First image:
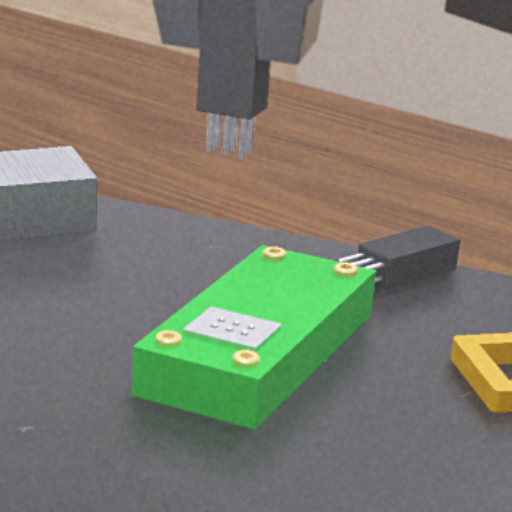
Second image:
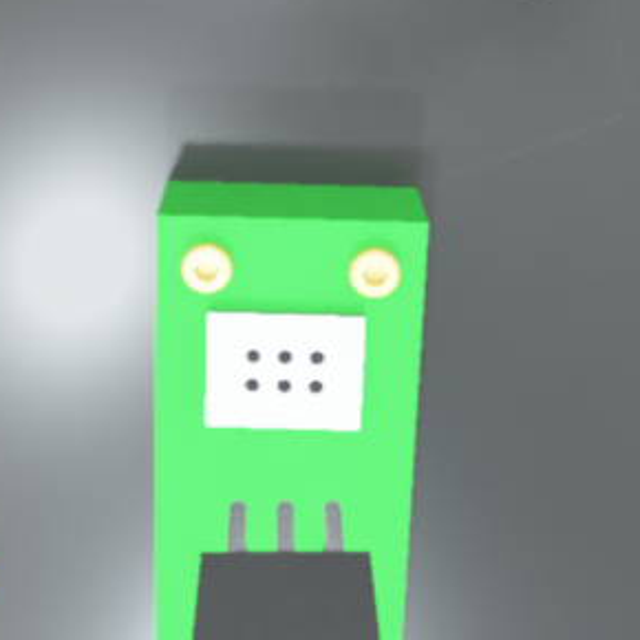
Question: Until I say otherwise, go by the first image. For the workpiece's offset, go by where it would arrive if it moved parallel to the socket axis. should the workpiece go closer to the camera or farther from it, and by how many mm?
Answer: farther from the camera, 7.7 mm
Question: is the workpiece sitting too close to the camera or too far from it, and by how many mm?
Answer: too close to the camera, 7.7 mm
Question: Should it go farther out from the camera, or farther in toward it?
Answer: Farther out from the camera, 7.7 mm.
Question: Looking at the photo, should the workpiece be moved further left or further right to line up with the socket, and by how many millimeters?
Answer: Further right, 3.3 mm
